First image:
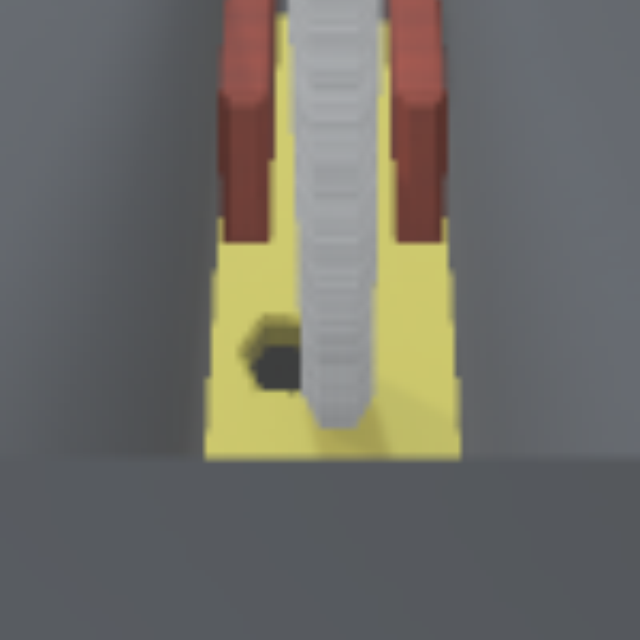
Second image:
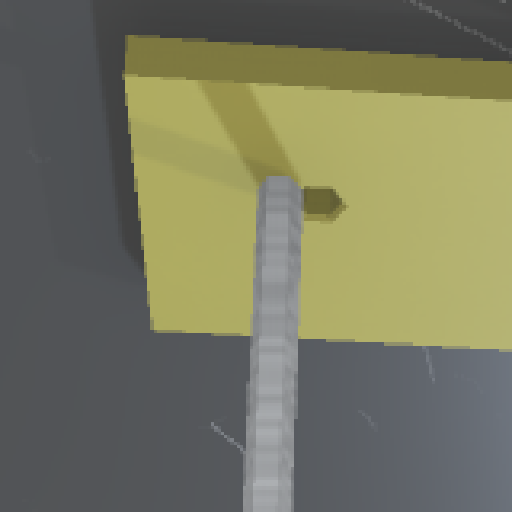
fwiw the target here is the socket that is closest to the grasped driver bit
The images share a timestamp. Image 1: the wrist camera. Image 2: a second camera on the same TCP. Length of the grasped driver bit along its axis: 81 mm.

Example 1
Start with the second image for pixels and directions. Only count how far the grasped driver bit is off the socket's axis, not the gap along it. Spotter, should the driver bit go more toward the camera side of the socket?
No

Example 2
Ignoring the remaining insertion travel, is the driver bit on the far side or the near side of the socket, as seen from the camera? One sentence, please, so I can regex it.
It is on the near side.
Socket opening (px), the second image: (318,204)
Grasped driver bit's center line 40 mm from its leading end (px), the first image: (335,93)
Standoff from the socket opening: 0.2 mm
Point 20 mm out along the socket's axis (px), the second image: (310,425)
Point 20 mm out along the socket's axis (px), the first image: (278,206)
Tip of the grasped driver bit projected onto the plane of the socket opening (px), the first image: (338,397)

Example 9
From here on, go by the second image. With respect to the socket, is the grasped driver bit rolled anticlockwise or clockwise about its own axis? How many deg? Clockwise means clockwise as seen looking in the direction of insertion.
Anticlockwise, 5°
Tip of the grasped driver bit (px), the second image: (280,188)
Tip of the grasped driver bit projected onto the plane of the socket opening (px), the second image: (280,186)
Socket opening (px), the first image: (282,355)
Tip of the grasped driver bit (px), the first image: (338,396)
